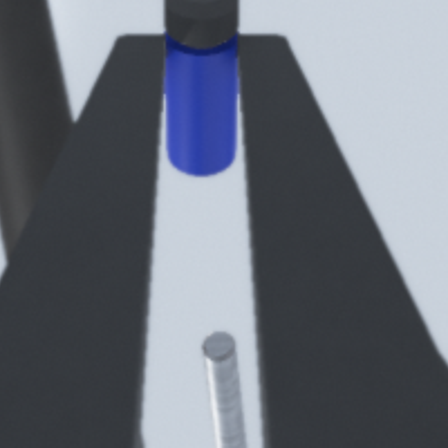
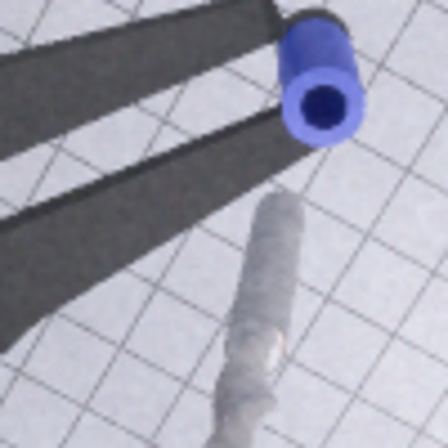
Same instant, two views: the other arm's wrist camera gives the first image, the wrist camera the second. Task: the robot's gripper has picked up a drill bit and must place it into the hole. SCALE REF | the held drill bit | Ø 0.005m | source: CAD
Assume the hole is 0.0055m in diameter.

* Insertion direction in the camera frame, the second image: [0.00, -0.35, 0.94]
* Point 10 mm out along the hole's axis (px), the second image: (329, 137)
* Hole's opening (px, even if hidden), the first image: (201, 150)
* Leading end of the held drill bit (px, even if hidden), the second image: (280, 213)
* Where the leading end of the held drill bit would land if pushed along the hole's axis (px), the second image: (271, 108)
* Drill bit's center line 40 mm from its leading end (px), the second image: (247, 390)
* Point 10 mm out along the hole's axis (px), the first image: (201, 205)

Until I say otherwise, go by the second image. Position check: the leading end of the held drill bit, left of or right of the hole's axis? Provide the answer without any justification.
Left

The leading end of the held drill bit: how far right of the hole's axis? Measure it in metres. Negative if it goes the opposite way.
-0.0059
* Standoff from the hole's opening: 0.0307 m
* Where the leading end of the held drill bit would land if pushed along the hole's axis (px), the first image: (220, 180)
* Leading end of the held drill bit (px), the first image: (218, 343)
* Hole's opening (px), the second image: (324, 107)

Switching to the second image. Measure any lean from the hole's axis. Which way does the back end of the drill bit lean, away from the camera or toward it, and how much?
Toward the camera, 4 degrees.

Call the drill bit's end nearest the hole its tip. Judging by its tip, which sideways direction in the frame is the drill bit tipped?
Right

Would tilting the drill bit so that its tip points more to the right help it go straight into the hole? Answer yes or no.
no

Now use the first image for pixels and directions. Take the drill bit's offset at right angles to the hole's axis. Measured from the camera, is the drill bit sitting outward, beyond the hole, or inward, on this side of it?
Inward

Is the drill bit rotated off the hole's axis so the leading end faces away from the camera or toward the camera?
Away
